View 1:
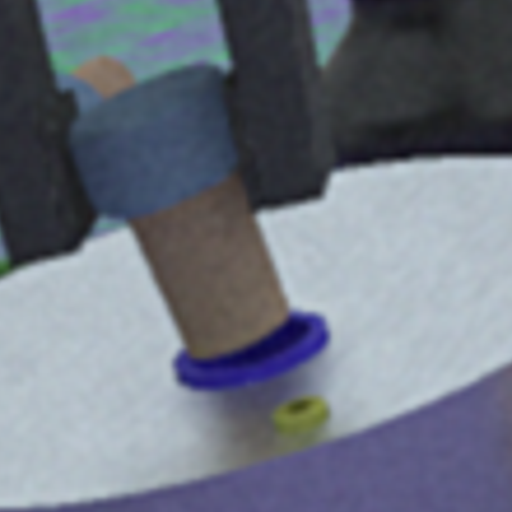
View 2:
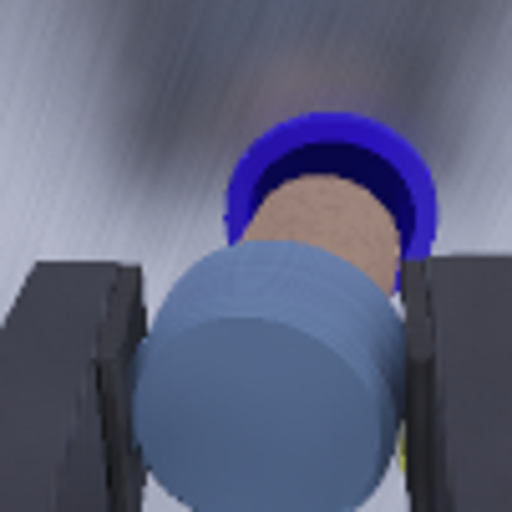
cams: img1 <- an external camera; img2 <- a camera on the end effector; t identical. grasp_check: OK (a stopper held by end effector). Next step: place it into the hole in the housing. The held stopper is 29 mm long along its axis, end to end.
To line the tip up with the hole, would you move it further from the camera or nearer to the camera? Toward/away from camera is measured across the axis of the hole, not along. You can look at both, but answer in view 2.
nearer
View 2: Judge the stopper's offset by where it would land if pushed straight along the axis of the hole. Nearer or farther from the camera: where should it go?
nearer
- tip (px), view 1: (239, 330)
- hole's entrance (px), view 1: (249, 343)
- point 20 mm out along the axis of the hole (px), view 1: (208, 174)
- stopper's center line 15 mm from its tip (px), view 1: (189, 209)
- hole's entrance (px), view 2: (331, 219)
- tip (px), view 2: (324, 245)
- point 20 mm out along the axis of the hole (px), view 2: (329, 336)
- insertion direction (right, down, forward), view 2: [0.02, -0.32, 0.95]
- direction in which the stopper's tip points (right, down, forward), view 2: [0.17, -0.31, 0.94]
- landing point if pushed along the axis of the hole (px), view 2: (325, 234)
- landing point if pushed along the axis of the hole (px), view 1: (243, 348)
